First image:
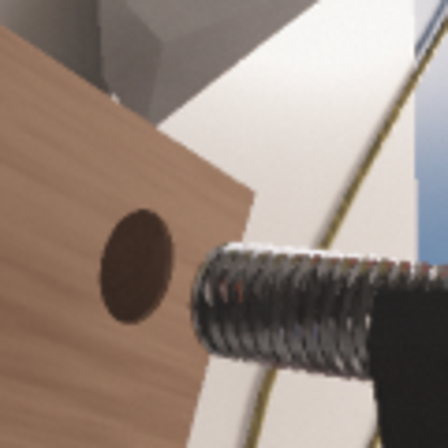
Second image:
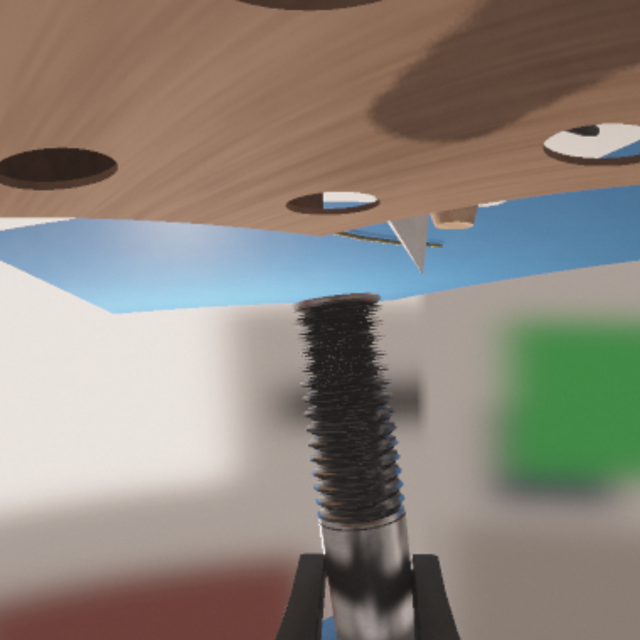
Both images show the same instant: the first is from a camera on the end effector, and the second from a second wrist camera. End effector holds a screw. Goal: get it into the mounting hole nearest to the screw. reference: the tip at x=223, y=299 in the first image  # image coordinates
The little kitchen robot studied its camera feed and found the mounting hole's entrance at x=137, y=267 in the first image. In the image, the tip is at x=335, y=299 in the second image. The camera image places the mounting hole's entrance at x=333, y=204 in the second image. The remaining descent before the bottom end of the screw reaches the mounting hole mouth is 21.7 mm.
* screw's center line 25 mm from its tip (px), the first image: x=348, y=316
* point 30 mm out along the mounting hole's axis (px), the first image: x=275, y=296
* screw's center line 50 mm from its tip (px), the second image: x=363, y=525
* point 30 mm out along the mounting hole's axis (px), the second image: x=338, y=338
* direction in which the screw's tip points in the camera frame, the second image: [-0.12, -0.98, -0.17]
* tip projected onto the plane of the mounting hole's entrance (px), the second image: x=331, y=200
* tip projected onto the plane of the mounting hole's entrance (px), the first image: x=126, y=278
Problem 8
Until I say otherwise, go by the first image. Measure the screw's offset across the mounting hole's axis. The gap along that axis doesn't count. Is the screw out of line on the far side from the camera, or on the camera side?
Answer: On the camera side, 2.6 mm.
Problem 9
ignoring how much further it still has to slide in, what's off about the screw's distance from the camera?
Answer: it's too close
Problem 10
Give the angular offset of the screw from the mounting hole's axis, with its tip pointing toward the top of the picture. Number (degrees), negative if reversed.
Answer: -3
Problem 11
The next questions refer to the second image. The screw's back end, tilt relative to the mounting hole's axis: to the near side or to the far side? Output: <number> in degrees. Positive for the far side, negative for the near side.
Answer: -1
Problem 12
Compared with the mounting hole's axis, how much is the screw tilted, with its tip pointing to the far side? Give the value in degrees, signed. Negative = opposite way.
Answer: 1
